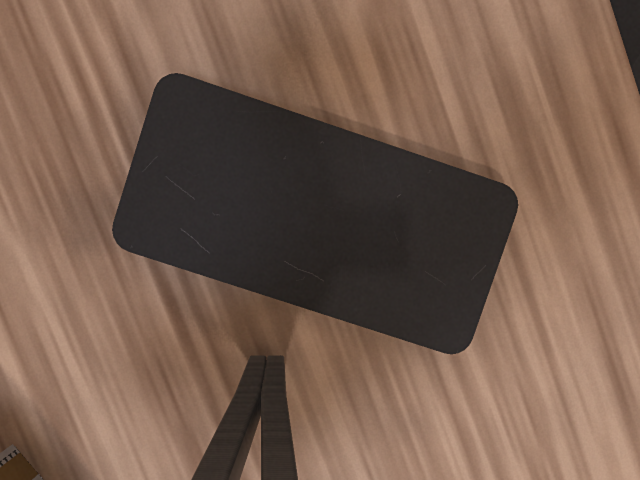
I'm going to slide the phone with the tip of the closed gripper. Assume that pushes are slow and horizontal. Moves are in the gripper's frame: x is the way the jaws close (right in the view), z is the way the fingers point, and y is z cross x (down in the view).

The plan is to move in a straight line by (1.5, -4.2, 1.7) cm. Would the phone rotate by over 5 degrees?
No
